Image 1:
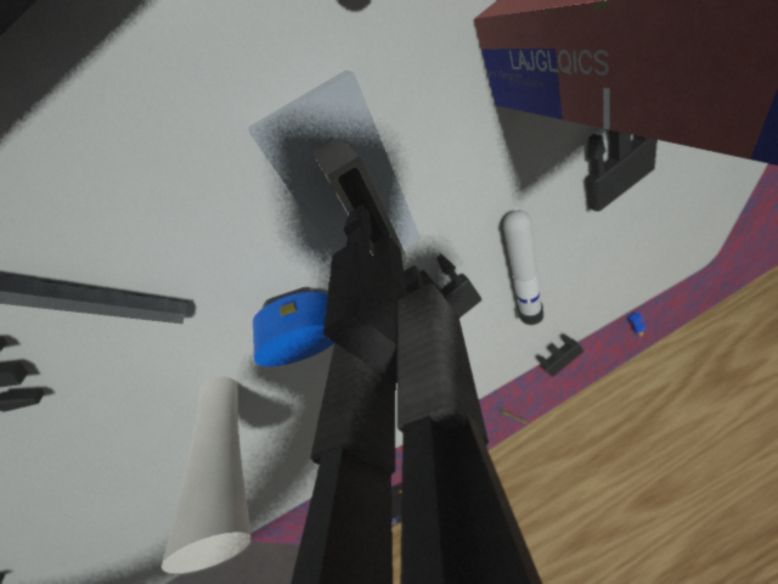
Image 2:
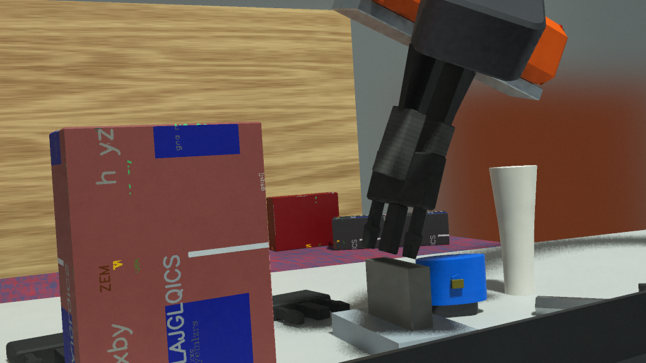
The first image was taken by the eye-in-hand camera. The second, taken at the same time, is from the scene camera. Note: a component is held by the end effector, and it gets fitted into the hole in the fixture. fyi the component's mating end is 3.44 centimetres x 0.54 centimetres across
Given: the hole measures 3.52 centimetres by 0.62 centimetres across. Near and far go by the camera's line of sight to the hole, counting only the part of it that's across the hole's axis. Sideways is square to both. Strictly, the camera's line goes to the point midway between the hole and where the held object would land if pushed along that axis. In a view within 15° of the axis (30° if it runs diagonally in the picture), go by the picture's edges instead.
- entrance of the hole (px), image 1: (373, 224)
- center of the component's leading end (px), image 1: (387, 245)
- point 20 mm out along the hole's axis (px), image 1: (398, 255)
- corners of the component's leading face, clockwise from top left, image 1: (347, 214), (362, 204), (420, 270), (407, 278)
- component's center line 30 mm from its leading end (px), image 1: (393, 318)
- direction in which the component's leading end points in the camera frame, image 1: [-0.08, -0.71, 0.70]
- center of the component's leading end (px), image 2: (387, 252)
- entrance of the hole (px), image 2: (395, 262)
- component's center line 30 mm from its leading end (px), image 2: (403, 185)
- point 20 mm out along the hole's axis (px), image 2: (392, 215)
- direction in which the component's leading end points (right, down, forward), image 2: [-0.24, 0.97, -0.09]
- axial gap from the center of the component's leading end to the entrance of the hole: 3.7 mm
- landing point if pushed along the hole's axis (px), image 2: (387, 261)
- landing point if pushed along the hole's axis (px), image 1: (383, 239)
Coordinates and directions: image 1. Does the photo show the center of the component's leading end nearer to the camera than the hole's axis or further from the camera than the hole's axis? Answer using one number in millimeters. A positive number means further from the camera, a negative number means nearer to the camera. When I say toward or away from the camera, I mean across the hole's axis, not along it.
6.5
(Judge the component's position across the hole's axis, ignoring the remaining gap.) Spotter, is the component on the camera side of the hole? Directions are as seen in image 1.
No
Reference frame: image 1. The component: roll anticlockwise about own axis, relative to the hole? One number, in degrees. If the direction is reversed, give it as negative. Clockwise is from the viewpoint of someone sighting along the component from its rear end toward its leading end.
13
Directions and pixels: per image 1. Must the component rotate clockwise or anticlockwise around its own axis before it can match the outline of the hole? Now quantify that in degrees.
clockwise, 13°
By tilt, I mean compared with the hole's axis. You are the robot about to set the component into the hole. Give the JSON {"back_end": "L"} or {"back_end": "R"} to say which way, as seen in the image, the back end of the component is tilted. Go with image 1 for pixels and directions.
{"back_end": "L"}
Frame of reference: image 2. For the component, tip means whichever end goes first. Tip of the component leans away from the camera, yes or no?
No
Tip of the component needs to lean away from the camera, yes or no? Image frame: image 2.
Yes
